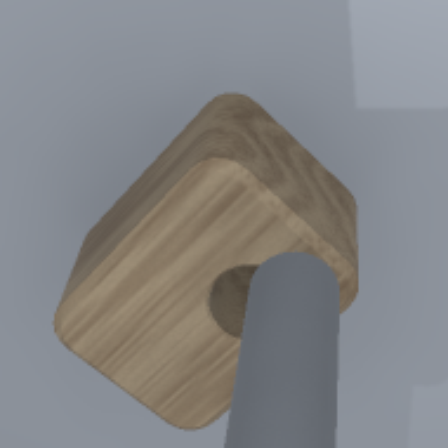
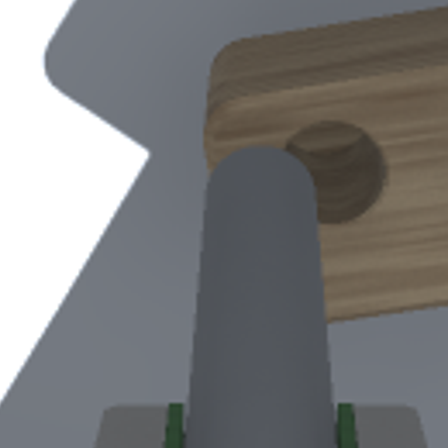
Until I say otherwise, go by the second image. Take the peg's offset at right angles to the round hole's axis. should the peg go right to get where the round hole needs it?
yes

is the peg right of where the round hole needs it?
no
